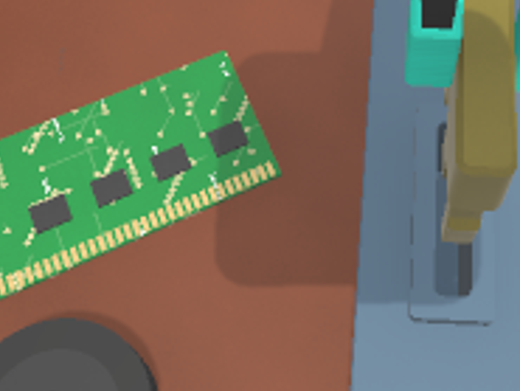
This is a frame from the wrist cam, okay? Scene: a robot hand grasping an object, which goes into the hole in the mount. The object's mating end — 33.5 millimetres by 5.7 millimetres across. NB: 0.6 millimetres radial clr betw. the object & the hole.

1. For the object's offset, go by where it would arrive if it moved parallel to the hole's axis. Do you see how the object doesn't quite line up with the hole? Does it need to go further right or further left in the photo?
It needs to go further right.
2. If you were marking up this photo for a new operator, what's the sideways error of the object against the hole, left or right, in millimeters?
Left, 1.4 mm
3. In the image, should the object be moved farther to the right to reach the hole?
Yes
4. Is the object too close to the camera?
No.
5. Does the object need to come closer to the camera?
Yes.
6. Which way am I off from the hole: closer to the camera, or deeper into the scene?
Deeper into the scene.
